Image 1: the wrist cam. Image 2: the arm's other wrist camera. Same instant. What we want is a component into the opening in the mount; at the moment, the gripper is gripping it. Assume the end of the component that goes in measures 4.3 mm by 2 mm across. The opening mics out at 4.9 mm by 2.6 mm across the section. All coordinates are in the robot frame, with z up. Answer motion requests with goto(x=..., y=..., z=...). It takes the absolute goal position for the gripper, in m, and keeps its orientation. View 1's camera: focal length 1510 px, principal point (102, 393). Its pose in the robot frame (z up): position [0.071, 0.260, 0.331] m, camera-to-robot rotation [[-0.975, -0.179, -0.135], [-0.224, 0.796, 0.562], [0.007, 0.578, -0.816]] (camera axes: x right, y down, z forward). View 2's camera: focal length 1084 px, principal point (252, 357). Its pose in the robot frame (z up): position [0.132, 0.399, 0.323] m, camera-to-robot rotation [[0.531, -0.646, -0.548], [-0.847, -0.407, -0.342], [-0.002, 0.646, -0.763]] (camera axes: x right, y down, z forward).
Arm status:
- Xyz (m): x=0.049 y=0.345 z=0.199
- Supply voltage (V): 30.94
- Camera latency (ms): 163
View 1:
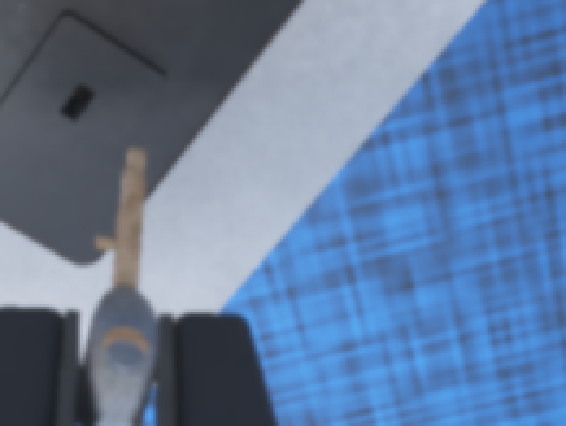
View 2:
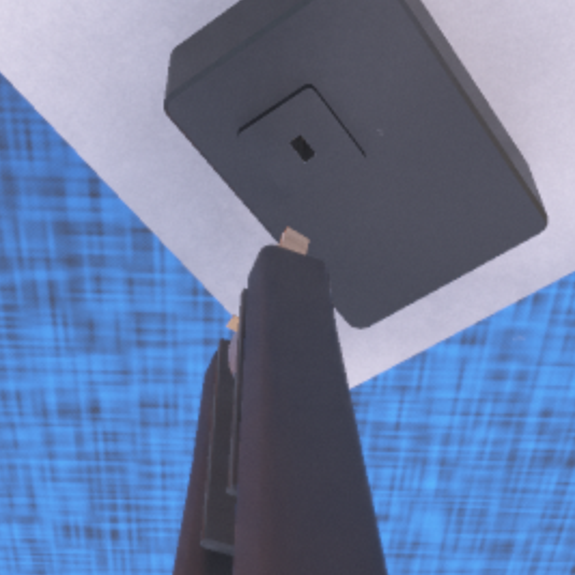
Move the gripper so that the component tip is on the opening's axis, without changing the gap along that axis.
goto(x=0.056, y=0.347, z=0.199)
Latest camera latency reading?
163 ms
